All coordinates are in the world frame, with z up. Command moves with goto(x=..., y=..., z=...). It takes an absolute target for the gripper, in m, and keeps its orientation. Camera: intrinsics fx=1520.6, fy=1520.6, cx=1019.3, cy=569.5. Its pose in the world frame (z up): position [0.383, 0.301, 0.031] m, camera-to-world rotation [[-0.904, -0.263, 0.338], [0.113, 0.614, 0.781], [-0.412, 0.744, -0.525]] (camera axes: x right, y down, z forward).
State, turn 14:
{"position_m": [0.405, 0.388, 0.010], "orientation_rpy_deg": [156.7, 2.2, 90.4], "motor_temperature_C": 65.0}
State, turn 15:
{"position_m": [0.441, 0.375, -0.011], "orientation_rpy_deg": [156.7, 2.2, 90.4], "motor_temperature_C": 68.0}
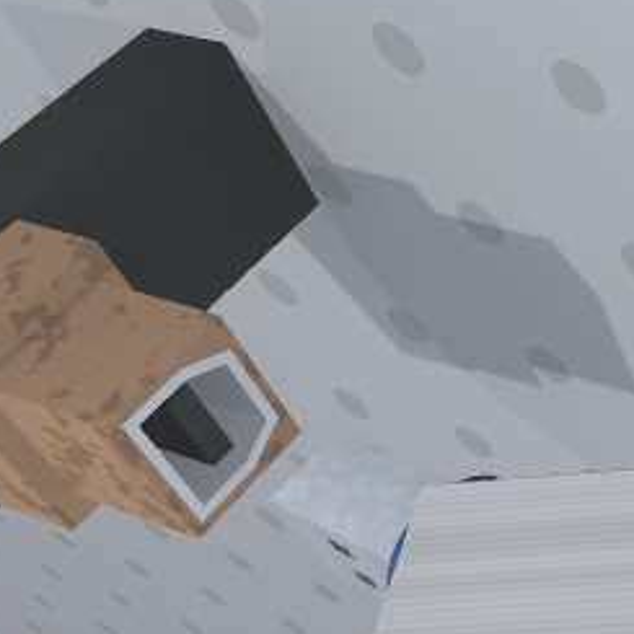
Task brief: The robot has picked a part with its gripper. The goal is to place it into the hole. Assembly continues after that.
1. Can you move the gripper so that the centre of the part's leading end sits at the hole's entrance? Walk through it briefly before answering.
Now at [0.441, 0.375, -0.011]
Move by [0.012, -0.001, -0.001]
x: 0.441 + 0.012 = 0.453
y: 0.375 - 0.001 = 0.374
z: -0.011 - 0.001 = -0.012
So: goto(x=0.453, y=0.374, z=-0.012)
